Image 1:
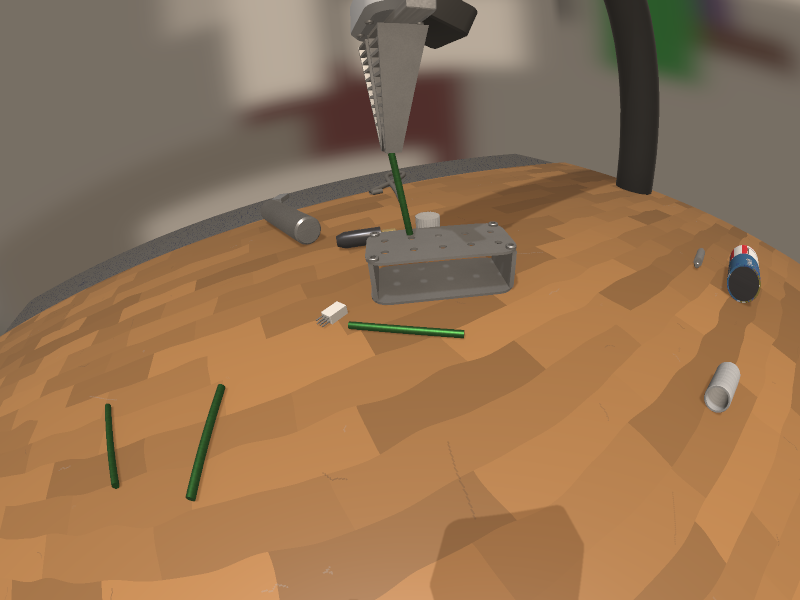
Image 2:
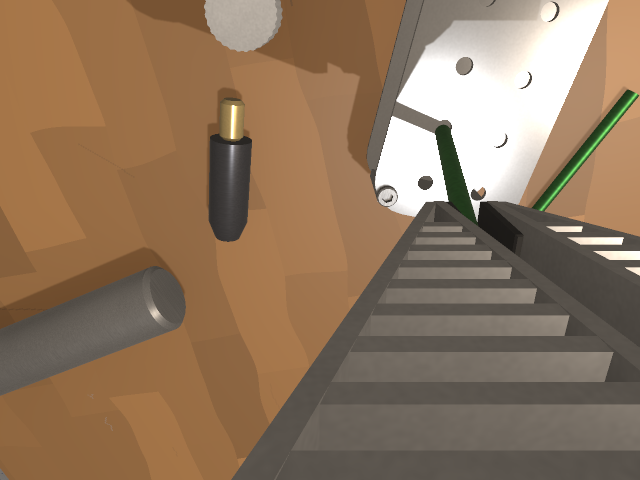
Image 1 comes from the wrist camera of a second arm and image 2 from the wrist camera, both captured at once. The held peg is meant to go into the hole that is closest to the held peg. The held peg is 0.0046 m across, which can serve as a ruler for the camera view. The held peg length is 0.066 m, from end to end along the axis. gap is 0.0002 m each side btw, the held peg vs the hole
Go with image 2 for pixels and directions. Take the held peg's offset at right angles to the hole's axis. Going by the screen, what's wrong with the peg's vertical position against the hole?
It's low

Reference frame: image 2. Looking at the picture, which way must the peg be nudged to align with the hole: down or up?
Up

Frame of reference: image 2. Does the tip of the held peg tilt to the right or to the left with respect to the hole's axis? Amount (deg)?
right, 8°

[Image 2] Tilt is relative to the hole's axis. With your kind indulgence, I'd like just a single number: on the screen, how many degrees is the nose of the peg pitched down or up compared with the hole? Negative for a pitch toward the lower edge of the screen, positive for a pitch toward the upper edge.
+5°

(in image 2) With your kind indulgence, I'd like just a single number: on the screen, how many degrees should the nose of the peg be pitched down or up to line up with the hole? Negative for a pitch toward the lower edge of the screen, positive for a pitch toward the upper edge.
-5°
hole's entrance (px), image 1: [411, 238]
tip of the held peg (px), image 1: [410, 234]
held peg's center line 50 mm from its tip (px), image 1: [393, 161]
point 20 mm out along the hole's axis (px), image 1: [409, 209]
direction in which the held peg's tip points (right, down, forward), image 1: [0.22, 0.86, 0.46]
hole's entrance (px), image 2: [443, 127]
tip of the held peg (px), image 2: [442, 132]
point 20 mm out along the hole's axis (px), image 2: [462, 145]
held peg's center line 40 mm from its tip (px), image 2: [456, 189]
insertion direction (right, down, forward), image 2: [0.00, -0.45, 0.89]
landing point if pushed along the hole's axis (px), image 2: [440, 130]
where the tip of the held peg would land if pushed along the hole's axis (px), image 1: [410, 237]

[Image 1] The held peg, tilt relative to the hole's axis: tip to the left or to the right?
right

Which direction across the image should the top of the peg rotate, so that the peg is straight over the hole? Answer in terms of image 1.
Right

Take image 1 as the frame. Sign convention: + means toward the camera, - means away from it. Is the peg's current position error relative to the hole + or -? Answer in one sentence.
The error is -.

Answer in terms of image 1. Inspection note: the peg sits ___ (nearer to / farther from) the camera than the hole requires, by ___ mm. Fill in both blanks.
Farther from, 1 mm
